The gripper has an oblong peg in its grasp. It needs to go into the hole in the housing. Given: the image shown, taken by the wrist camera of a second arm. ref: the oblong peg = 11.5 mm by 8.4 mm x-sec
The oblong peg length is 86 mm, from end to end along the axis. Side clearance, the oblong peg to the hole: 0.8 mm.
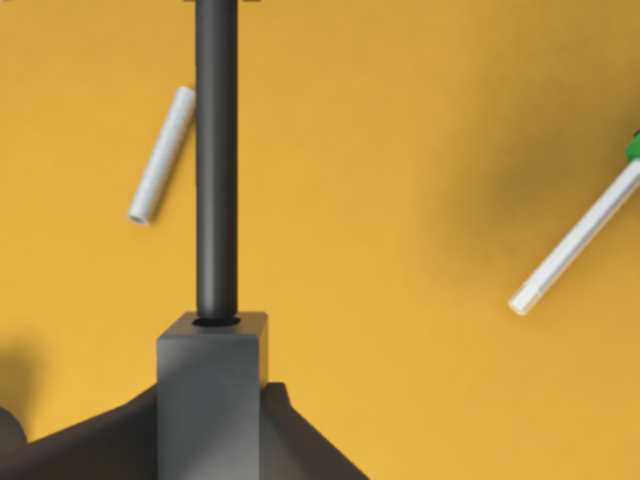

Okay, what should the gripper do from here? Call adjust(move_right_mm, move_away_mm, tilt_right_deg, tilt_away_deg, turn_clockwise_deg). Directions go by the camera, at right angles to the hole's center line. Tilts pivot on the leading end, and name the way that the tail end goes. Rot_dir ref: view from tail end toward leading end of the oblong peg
adjust(-0.2, -2.0, 0, 1, 0)
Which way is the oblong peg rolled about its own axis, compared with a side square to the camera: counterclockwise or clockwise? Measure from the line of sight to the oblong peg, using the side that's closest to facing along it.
clockwise
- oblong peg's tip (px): x=217, y=313
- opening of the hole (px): x=216, y=321
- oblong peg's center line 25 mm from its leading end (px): x=217, y=196
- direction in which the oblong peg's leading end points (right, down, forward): [-0.01, 1.00, 0.08]
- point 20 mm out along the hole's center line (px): x=215, y=227
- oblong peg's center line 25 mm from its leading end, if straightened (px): x=216, y=196
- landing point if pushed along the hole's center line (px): x=217, y=319
